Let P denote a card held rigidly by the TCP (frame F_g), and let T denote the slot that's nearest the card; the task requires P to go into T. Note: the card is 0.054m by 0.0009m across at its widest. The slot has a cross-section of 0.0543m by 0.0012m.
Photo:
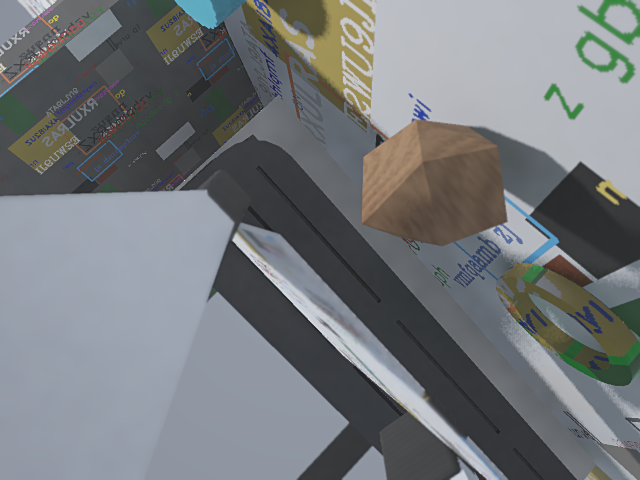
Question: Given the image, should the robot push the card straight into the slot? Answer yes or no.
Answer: Yes. It's lined up and straight, so push it straight in.
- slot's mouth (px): x=274, y=283
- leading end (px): x=279, y=287
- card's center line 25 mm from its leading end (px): x=302, y=304
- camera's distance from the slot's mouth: 15.6 cm
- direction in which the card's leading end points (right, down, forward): [-0.28, -0.07, 0.96]
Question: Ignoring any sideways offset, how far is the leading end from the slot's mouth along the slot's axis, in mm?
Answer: Can't tell exactly when looking along the axis: roughly 0 to 13 mm. A side view would help.
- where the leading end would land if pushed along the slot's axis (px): x=274, y=283
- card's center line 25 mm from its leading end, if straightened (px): x=302, y=303
